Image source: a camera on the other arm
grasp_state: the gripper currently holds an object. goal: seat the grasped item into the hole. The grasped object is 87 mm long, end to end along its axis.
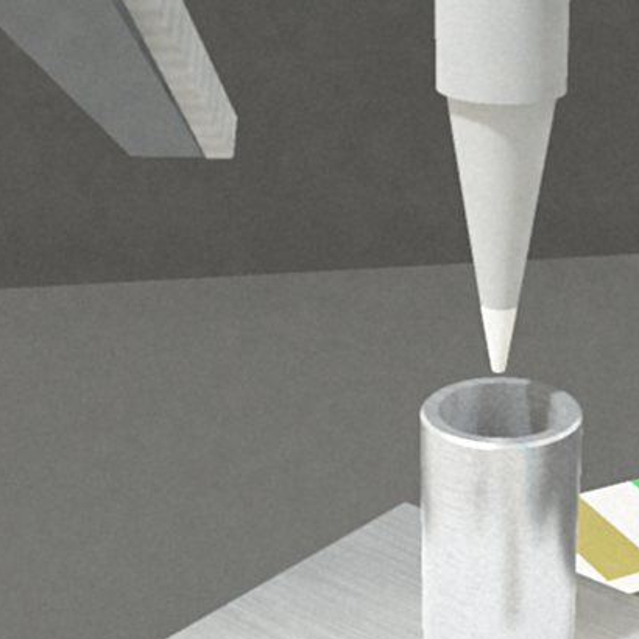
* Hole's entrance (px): (501, 409)
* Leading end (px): (498, 369)
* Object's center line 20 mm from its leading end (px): (500, 220)
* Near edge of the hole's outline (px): (501, 438)
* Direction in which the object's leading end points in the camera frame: [-0.04, 0.90, 0.43]
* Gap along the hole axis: 4.7 mm
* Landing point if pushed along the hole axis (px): (498, 402)
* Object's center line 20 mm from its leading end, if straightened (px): (500, 220)
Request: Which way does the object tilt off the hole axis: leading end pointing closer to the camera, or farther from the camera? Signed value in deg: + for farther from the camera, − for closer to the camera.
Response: 0
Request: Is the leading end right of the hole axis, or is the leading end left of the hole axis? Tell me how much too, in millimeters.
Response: 0.5 mm left
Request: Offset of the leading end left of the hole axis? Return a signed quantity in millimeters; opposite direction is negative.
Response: 0.5
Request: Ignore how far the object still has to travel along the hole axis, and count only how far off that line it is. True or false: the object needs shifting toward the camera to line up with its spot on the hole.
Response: True
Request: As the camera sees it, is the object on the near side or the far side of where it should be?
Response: the far side
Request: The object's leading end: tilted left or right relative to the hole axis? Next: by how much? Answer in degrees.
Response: 0°
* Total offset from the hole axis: 2.1 mm
